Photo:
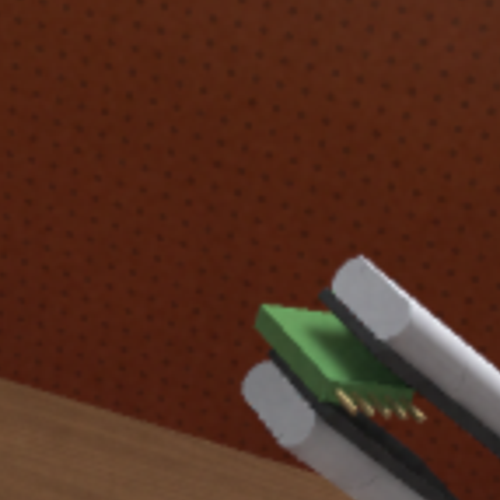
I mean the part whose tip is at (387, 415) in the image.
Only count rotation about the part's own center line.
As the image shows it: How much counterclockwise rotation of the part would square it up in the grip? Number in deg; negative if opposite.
-27.3

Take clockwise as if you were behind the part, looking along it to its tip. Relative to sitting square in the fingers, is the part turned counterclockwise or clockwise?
clockwise

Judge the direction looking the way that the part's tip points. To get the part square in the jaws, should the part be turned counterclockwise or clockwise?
counterclockwise
